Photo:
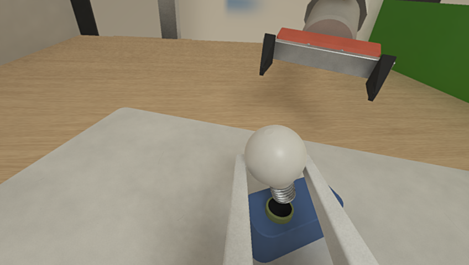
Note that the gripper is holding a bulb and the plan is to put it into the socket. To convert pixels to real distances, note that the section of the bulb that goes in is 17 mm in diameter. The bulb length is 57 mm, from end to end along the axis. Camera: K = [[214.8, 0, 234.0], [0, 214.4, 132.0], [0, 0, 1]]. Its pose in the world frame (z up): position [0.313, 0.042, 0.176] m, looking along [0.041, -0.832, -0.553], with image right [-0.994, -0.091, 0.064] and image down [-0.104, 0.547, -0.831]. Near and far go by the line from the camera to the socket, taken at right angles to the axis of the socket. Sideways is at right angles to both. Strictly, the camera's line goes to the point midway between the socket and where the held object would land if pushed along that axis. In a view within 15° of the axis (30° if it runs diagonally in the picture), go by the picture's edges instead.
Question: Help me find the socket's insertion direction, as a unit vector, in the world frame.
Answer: [0.00, 0.00, -1.00]
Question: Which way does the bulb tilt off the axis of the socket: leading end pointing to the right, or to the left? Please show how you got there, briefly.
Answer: Leading end at [283, 194]
50 mm back along its center line: [271, 141]
If it were straight, that would be at [300, 136]
The difference has a component of 26.0 px to the left
At about 1.75 px/mm, that's 26.0 / 1.75 = 14.9 mm
Its rear end leans asin(14.9 / 50) = 17° that way, so its leading end points to the right
=> right
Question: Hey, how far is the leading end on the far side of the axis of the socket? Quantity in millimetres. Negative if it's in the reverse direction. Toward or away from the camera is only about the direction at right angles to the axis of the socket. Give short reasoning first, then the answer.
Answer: Leading end at [283, 194], socket at [279, 206]
Gap along the axis ≈ 14.2 mm
Pushed straight in, it lands at [280, 206]
Its miss has a component of 0.2 px further from the camera
Scale that way ≈ 1.05 px/mm
Offset = 0.2 / 1.05 = 0.2 mm
=> 0.2
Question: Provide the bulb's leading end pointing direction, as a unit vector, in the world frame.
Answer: [-0.33, -0.07, -0.94]
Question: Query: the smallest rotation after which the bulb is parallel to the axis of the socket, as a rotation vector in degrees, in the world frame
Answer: [4, -19, 0]
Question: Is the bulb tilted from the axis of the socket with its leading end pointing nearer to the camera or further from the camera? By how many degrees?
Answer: further, 10°
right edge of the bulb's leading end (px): [294, 195]
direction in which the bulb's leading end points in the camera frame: [0.28, 0.78, 0.57]
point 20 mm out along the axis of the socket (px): [285, 188]
